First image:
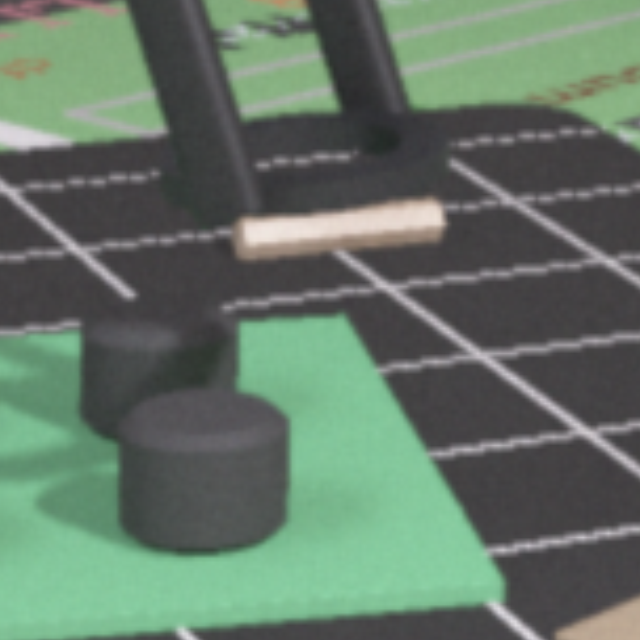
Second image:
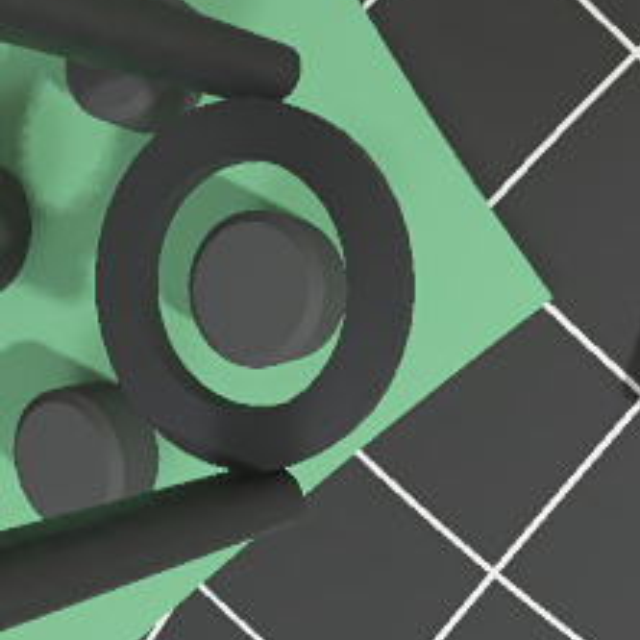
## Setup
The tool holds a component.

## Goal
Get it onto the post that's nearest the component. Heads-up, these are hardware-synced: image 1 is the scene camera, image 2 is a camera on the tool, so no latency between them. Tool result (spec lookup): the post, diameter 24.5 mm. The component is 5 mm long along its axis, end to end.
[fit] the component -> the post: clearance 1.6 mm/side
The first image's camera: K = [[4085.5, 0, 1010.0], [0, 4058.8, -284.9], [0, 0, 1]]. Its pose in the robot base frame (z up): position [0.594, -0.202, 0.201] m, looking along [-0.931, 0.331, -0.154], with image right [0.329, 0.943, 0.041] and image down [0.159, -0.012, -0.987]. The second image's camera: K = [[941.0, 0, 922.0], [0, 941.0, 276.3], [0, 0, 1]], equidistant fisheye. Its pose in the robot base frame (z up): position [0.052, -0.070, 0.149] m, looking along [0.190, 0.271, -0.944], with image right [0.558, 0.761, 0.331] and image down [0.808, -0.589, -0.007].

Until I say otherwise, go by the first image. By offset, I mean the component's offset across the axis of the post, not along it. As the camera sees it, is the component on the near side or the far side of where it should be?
the near side
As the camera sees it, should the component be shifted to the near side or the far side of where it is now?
the far side
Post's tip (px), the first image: [204, 411]
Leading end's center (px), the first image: [305, 178]
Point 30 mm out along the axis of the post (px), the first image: [207, 212]
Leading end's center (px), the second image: [254, 284]
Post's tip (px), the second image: [249, 289]
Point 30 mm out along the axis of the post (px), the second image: [168, 290]
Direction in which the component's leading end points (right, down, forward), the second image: [-0.26, -0.02, 0.96]
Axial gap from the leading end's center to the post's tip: 36.7 mm
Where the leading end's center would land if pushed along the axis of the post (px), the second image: [337, 283]
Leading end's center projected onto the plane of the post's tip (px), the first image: [302, 423]
